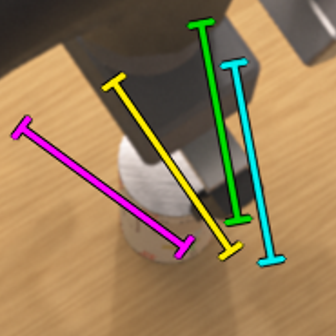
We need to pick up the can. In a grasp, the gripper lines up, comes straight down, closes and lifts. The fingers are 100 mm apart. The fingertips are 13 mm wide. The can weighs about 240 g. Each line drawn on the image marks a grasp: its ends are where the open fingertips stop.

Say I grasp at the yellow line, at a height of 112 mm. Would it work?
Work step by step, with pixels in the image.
Open fingertips: (113, 82) and (230, 251)
Way in: clear.
The fingers overlap it by 22 mm from their tips.
Width at the pads: 52 mm
Once gripped, the pads press on it head-on.
Weight: about 240 g
Center of mass: (171, 190), 1 mm horizontally from the middle of where it's gripped
The pads can hold that.
Answer: Yes.
